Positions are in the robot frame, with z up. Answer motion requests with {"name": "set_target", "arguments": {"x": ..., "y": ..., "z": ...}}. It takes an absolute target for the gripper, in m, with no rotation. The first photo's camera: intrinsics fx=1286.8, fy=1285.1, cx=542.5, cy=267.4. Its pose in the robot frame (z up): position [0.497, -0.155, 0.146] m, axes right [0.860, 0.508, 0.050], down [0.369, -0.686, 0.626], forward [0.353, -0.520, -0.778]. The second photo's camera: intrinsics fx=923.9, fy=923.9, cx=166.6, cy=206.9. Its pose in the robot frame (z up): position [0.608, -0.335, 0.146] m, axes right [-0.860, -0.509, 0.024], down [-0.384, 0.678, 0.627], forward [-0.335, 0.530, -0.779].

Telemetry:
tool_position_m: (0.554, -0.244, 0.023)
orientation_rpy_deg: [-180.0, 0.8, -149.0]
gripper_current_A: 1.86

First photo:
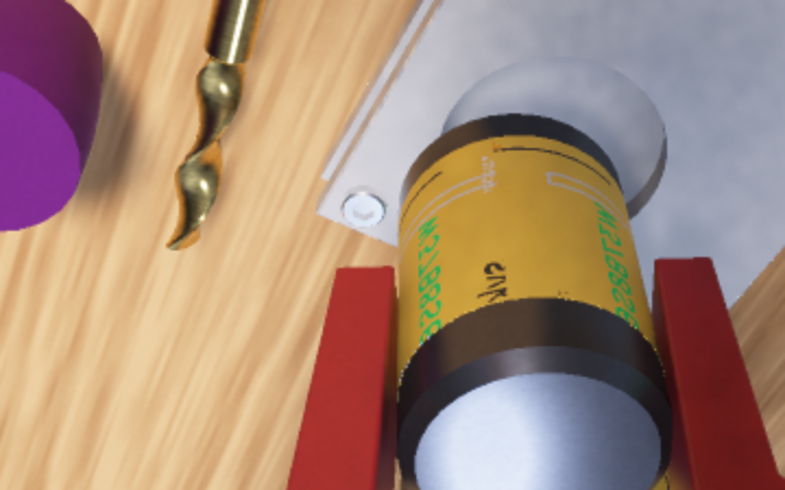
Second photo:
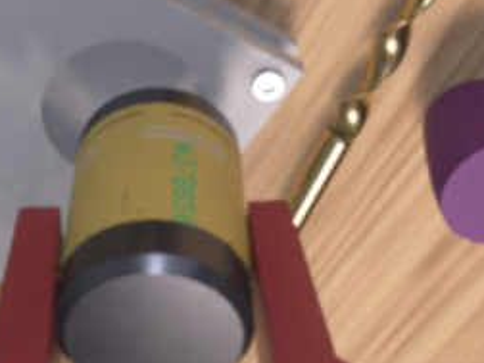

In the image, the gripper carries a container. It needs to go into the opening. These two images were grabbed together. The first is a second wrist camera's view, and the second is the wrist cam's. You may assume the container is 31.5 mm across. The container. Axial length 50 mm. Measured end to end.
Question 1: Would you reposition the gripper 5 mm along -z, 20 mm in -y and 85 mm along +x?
{"name": "set_target", "arguments": {"x": 0.639, "y": -0.264, "z": 0.018}}
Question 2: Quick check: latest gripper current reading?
1.86 A
